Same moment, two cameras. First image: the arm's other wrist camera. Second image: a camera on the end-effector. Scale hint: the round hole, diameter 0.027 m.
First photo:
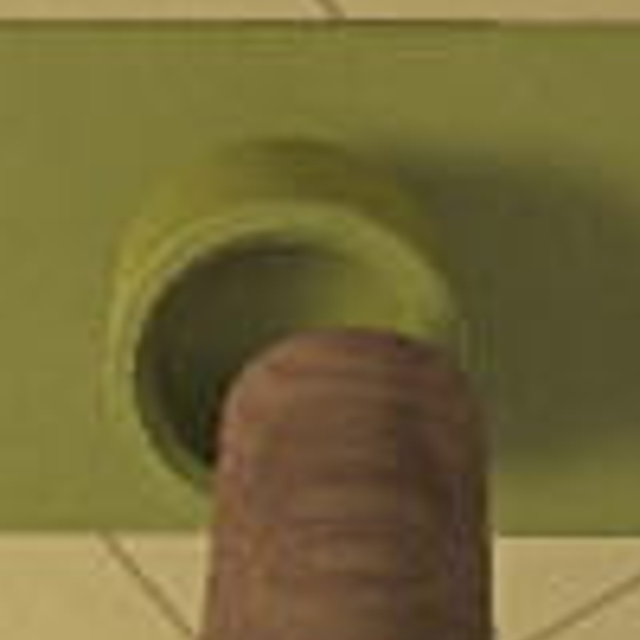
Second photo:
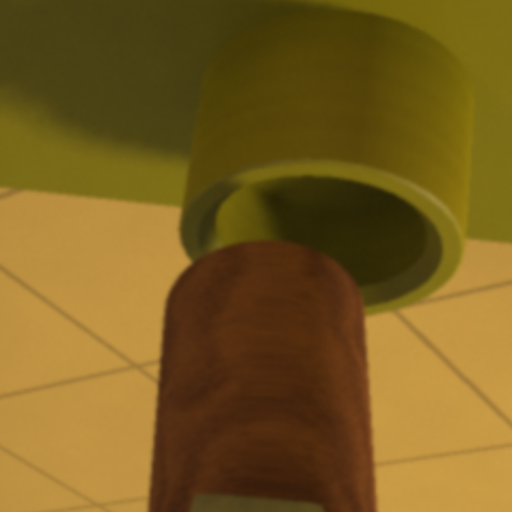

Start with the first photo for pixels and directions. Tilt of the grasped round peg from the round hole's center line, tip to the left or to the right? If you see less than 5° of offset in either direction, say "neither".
Right
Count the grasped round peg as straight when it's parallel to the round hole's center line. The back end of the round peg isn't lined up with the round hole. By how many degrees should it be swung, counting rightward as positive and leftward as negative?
+8°
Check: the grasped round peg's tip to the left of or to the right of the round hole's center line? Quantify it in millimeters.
5.6 mm right
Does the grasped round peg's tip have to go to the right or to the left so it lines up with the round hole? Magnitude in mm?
5.6 mm left
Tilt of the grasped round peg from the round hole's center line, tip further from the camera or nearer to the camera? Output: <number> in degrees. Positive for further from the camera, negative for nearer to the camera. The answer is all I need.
-17
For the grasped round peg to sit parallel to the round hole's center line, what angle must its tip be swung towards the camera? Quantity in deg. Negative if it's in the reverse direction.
-17
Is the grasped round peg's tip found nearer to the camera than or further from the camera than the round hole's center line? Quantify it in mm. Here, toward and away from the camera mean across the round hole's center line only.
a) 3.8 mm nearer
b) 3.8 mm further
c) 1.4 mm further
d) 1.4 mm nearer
c
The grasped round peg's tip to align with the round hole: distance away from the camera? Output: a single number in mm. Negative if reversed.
-1.4
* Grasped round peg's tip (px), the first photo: (354, 428)
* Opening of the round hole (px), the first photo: (287, 378)
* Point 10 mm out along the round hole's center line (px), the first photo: (292, 419)
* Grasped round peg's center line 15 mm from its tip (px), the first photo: (349, 542)
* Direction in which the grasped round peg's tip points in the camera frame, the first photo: [0.09, -0.73, 0.68]
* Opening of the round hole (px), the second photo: (318, 247)
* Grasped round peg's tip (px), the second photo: (263, 317)
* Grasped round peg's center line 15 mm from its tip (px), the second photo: (262, 404)
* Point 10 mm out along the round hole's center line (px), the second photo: (310, 315)
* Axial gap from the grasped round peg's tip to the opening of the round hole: 11.3 mm
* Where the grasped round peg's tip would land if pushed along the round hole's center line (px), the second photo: (273, 241)
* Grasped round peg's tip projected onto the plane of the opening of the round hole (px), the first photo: (345, 381)
